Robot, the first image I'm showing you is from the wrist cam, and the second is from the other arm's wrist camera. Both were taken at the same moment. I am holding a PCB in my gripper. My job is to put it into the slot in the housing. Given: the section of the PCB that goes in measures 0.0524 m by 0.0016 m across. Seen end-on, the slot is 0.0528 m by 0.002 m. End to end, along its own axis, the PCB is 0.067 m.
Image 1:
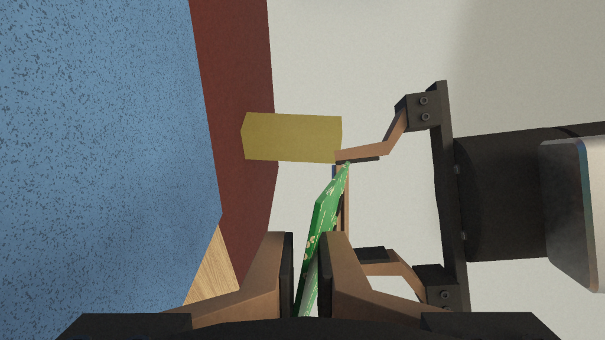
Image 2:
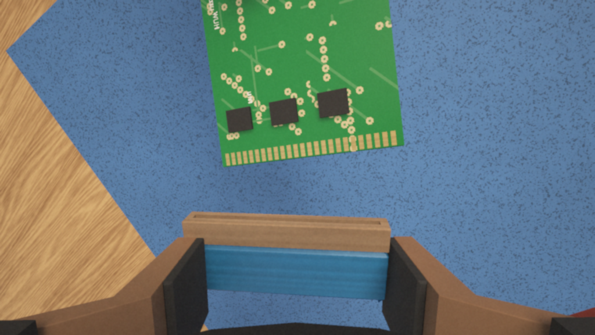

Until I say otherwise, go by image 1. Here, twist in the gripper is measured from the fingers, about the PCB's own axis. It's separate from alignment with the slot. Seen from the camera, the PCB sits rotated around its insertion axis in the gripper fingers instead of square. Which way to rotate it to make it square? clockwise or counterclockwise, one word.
counterclockwise
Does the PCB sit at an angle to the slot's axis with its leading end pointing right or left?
Right
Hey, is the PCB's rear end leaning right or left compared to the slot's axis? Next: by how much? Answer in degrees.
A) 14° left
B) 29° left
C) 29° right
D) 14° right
A
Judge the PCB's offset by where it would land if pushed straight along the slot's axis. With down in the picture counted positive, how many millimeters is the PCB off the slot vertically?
-5.5 mm
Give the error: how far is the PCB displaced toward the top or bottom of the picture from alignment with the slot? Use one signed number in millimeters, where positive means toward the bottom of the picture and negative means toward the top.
-5.5 mm
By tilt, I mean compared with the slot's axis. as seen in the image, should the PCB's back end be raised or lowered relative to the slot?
it should be raised.
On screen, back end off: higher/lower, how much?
Lower, 8°
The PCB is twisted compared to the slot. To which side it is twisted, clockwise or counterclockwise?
Clockwise
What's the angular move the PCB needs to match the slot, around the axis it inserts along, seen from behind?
12 degrees counterclockwise
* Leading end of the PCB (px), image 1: (336, 216)
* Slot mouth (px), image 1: (342, 221)
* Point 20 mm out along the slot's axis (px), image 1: (347, 229)
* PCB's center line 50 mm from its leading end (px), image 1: (312, 268)
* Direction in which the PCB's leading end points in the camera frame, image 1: [0.25, -0.17, 0.95]
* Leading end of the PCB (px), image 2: (305, 157)
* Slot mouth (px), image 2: (284, 219)
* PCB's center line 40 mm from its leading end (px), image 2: (287, 11)
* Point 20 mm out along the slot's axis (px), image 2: (282, 150)
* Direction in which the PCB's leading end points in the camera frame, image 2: [0.12, 0.99, 0.04]
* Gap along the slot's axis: 16.7 mm
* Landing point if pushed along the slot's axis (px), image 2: (305, 212)
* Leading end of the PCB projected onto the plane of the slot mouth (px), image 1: (332, 210)
